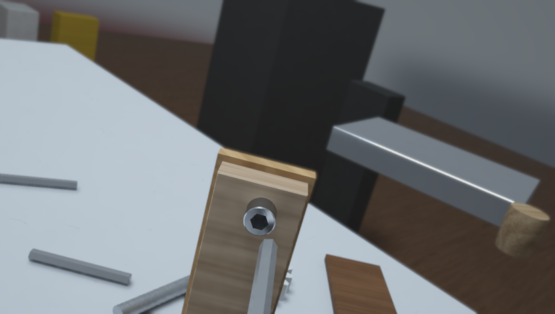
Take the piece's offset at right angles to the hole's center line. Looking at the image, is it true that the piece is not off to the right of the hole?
No
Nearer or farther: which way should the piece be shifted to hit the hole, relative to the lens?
Nearer
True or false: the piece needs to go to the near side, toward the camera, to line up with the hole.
True
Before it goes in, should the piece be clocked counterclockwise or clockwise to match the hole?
clockwise
